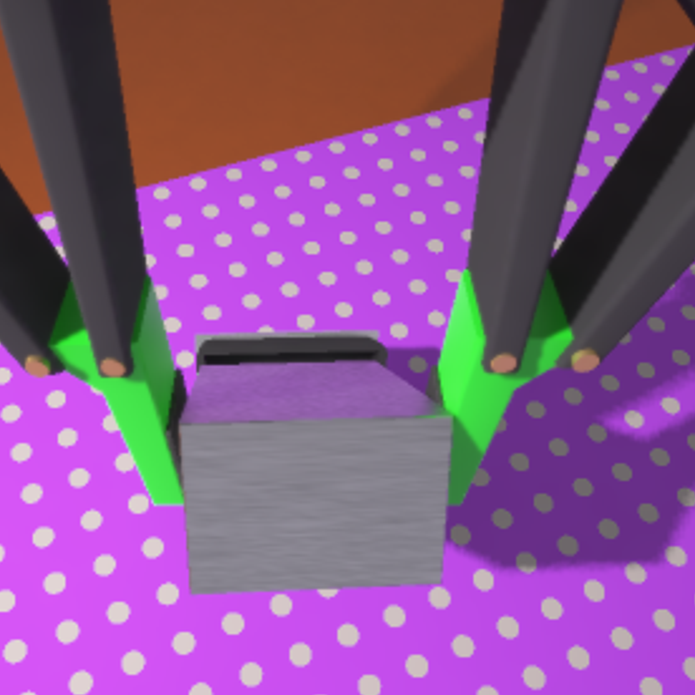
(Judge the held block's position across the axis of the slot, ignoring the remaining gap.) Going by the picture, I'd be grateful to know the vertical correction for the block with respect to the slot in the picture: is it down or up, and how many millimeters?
Down, 4.2 mm
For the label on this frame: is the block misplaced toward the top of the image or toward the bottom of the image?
Top
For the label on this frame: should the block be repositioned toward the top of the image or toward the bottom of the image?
Bottom
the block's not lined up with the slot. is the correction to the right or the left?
to the right
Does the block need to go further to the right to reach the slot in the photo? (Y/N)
Y
